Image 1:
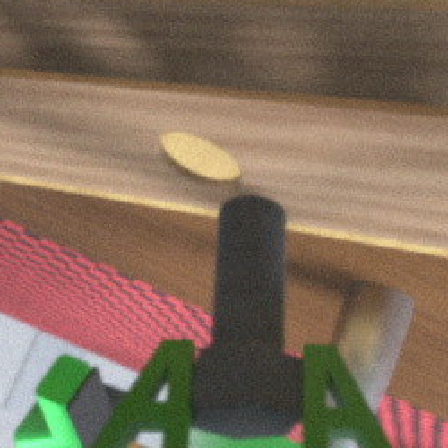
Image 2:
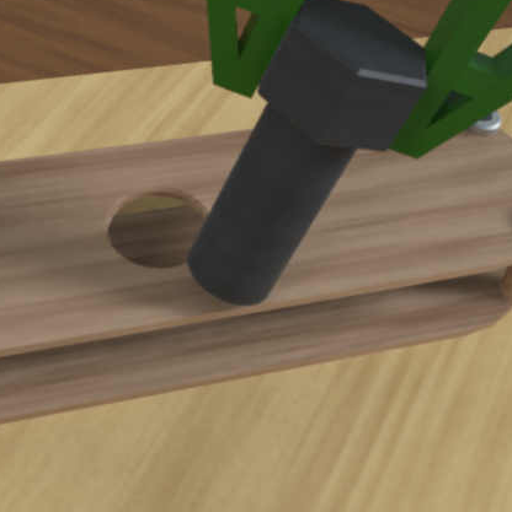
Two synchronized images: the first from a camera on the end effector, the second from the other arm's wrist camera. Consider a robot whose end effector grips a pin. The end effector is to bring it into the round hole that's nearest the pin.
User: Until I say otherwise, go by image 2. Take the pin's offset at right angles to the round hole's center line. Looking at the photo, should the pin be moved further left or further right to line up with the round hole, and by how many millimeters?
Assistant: Further left, 10.2 mm
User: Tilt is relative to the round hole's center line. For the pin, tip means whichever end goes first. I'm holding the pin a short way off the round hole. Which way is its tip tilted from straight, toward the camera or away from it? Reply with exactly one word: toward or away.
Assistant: toward
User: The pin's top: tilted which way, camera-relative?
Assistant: Away from the camera.
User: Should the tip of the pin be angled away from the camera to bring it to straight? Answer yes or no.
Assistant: yes
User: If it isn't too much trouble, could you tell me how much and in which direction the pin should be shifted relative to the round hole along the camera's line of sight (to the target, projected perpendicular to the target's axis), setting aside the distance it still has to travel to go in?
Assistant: 8.8 mm away from the camera
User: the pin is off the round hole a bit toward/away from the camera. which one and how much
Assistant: toward, 8.8 mm
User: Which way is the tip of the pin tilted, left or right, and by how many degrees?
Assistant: Left, 18 degrees
